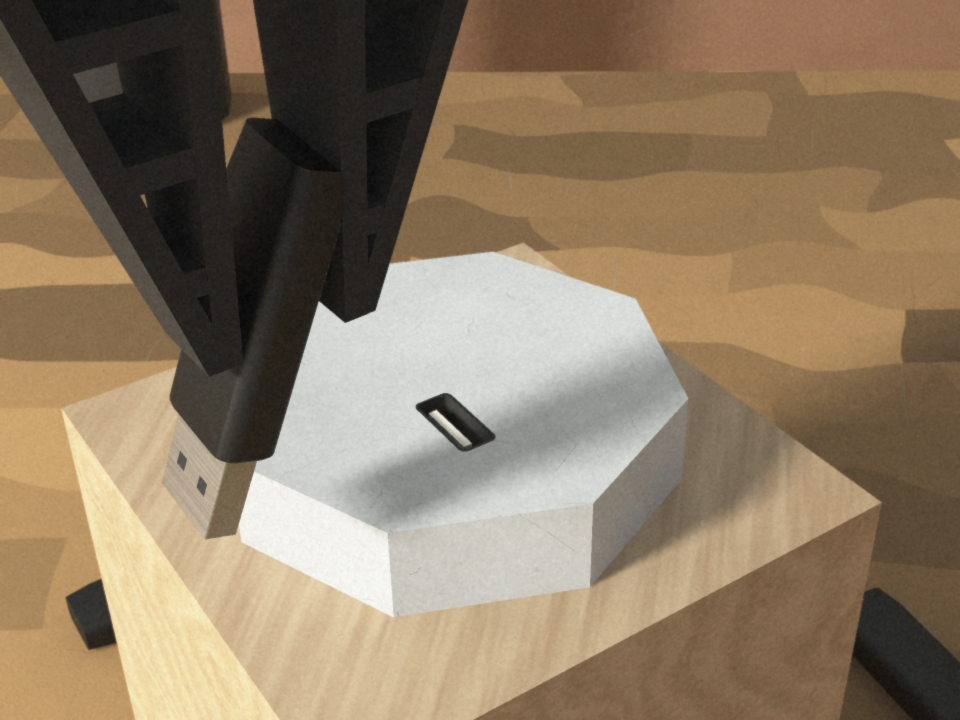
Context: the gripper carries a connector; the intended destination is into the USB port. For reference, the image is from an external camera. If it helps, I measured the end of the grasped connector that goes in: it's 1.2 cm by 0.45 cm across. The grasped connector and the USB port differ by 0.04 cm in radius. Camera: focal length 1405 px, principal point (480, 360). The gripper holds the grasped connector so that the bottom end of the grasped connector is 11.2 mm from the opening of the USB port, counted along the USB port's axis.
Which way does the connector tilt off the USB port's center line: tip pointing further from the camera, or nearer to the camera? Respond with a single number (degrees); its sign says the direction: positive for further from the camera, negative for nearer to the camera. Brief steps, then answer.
If it were straight, the connector would be seen about 50° from end-on
It's seen about 56° from end-on
Its back end leans 56 - 50 = 6° further from the camera, so its tip points nearer to the camera
So: -6

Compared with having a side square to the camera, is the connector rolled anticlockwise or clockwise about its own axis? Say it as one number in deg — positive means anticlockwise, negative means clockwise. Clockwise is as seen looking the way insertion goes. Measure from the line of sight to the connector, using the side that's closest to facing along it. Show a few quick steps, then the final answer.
Across its tip, its midline runs from (181, 511) to (214, 507)
Square to the camera, that would run from (179, 504) to (215, 513)
So it's rolled about 36° anticlockwise
So: 36

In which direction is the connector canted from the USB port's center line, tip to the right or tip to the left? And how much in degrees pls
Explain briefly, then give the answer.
Tip at (198, 509)
30 mm back along its center line: (255, 296)
If it were straight, that would be at (161, 304)
The difference has a component of 91.8 px to the right
At about 9.03 px/mm, that's 91.8 / 9.03 = 10.2 mm
Its back end leans asin(10.2 / 30) = 20° that way, so its tip points to the left
So: 20 deg left

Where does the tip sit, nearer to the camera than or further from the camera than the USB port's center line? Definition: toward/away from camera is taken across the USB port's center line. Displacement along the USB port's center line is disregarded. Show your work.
Tip at (198, 509), USB port at (454, 421)
Gap along the axis ≈ 11.2 mm
Pushed straight in, it lands at (209, 575)
Its miss has a component of 126.3 px nearer to the camera
Scale that way ≈ 4.75 px/mm
Offset = 126.3 / 4.75 = 26.6 mm
So: Nearer
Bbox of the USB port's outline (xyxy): [416, 394, 494, 450]
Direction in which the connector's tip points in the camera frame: [-0.30, 0.85, 0.42]
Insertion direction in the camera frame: [0.02, 0.82, 0.58]
